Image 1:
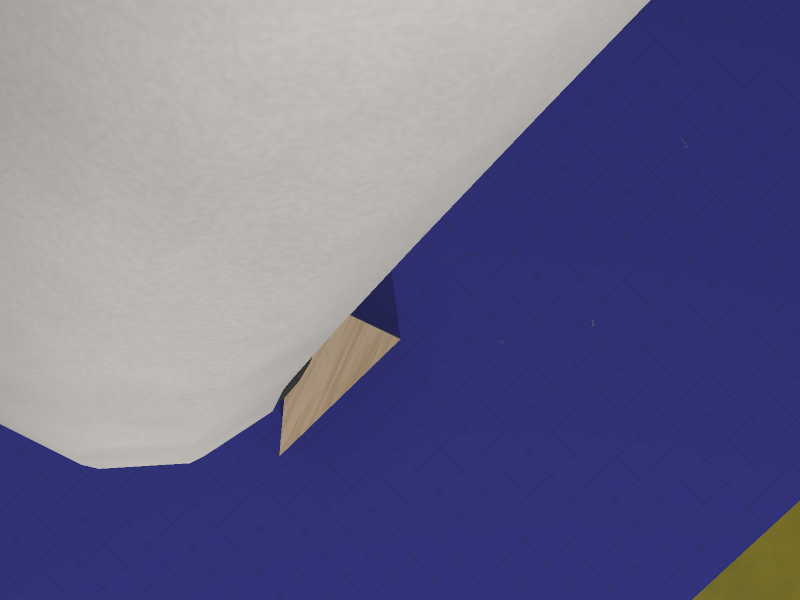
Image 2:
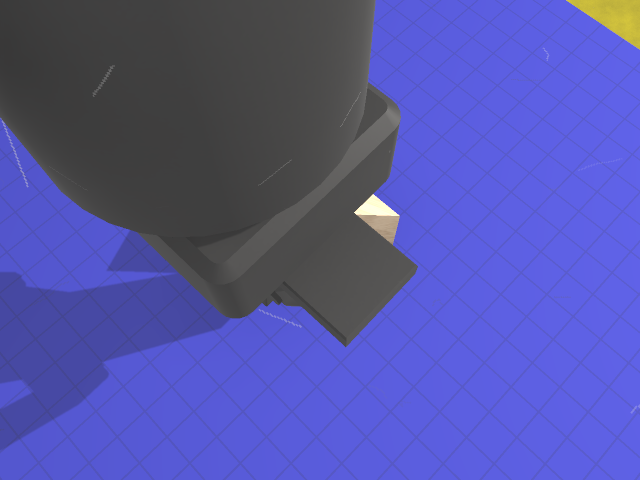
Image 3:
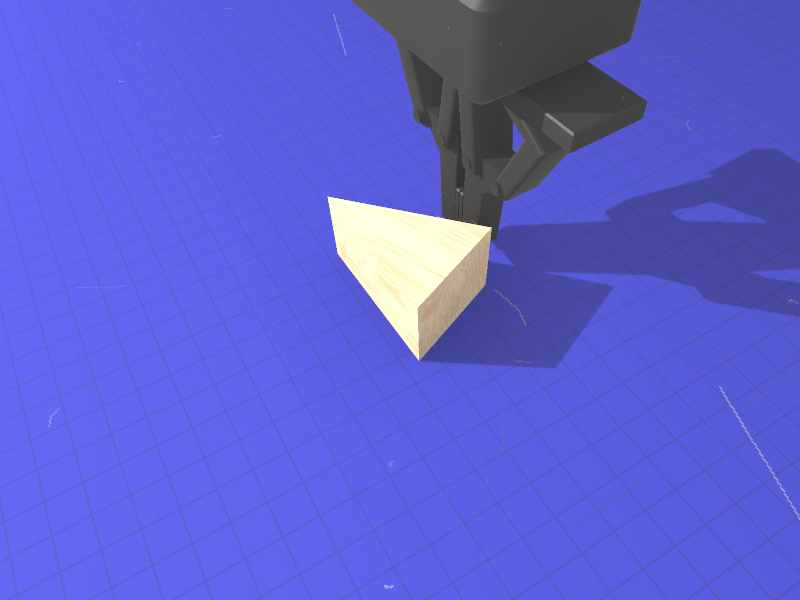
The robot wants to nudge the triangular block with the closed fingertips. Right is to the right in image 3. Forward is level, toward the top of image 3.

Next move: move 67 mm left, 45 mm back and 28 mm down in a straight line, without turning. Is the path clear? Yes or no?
No
